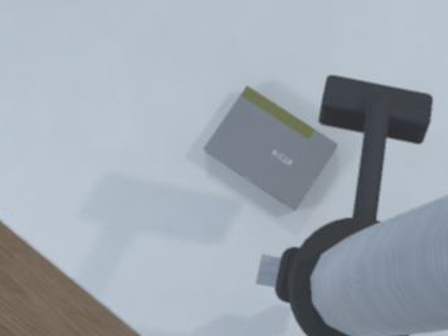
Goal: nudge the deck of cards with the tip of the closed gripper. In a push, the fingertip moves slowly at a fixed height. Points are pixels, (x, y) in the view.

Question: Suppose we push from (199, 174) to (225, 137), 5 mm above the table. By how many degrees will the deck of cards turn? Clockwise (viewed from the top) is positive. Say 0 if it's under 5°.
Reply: 24
